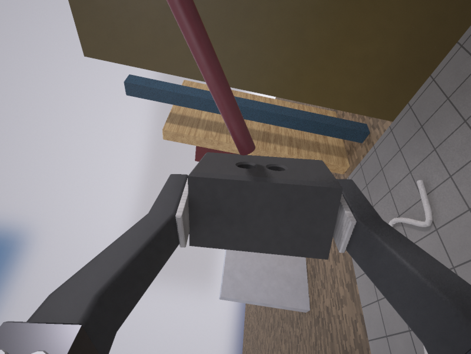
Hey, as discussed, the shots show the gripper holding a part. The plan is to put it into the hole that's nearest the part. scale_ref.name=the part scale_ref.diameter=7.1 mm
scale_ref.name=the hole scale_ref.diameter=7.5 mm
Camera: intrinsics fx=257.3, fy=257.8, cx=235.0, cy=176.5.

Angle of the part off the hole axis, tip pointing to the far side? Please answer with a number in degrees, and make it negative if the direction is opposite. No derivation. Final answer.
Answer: +18

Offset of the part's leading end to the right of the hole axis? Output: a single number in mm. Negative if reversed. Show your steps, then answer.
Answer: Tip at [247, 149], hole at [246, 165]
Gap along the axis ≈ 6.5 mm
Pushed straight in, it lands at [246, 165]
Its miss has a component of 0.1 px right
Scale that way ≈ 2.38 px/mm
Offset = 0.1 / 2.38 = 0.0 mm
Final answer: 0.0

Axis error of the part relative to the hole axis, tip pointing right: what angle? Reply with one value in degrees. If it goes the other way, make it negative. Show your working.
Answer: Tip at [247, 149]
50 mm back along its center line: [188, 18]
If it were straight, that would be at [256, 7]
The difference has a component of 62.8 px left
At about 3.08 px/mm, that's 62.8 / 3.08 = 20.4 mm
Its rear end leans asin(20.4 / 50) = 24° that way, so its tip points right
Final answer: +24

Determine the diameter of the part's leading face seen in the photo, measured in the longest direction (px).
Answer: 17 px

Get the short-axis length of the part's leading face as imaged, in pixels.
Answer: 9 px

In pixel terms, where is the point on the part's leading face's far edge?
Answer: [246, 145]

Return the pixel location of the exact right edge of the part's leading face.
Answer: [255, 147]

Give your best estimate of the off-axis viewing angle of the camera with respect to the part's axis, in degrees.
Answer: 60°

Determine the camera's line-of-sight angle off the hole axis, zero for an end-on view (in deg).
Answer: 72°

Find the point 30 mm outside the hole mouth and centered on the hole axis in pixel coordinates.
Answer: [251, 89]

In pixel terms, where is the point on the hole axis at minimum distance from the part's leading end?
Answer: [247, 149]
